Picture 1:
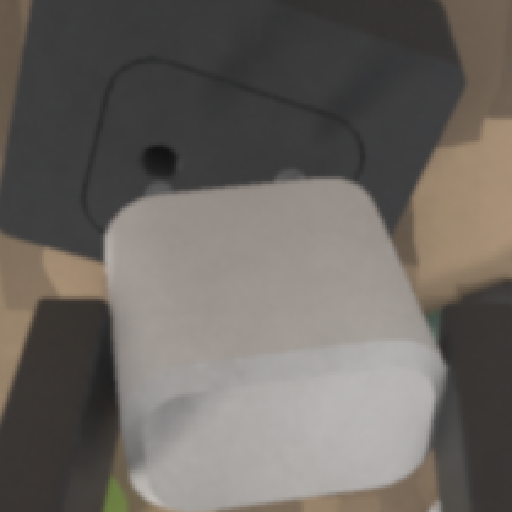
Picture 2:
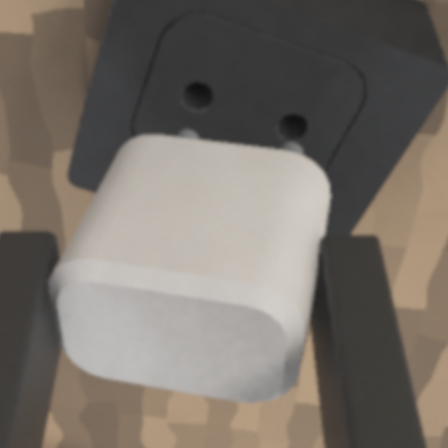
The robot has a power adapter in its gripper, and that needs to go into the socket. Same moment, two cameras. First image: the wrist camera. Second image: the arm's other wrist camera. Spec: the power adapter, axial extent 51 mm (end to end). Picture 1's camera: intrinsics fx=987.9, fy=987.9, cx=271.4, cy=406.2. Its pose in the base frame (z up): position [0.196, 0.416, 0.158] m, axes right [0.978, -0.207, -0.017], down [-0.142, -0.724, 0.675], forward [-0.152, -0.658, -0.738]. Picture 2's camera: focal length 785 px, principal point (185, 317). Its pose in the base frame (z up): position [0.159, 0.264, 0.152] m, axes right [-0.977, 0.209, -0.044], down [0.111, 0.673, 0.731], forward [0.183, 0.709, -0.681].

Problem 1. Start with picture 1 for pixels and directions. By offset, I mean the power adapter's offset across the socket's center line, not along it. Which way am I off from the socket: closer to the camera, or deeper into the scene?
Closer to the camera.

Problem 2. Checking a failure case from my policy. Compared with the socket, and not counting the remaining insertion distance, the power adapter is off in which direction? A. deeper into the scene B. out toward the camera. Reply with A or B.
B

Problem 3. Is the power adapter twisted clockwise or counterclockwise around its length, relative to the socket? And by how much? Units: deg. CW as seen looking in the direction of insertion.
counterclockwise, 19°

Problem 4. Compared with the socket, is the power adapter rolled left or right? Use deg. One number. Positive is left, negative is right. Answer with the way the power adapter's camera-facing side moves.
19

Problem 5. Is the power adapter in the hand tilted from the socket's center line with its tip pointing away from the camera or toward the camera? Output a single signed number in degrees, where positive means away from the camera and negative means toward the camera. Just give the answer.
-1

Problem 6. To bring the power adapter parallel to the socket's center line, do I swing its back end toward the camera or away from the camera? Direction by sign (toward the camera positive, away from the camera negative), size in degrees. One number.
1

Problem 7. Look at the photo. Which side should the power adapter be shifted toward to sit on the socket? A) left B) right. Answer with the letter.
A

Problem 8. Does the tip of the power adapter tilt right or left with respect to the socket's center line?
left

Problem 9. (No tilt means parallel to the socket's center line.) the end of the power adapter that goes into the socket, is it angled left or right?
left
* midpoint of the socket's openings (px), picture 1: (220, 181)
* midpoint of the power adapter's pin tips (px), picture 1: (224, 187)
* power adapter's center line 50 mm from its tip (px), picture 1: (288, 433)
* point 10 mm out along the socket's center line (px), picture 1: (216, 216)
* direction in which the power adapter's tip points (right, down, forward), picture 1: [-0.17, -0.70, 0.70]
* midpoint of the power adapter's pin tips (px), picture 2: (239, 145)
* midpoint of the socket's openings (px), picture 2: (245, 112)
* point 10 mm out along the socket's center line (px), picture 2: (246, 144)
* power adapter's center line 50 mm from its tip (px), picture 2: (172, 337)
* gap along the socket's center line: 6.3 mm
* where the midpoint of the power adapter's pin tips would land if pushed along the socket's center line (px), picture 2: (239, 125)
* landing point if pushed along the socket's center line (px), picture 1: (227, 165)
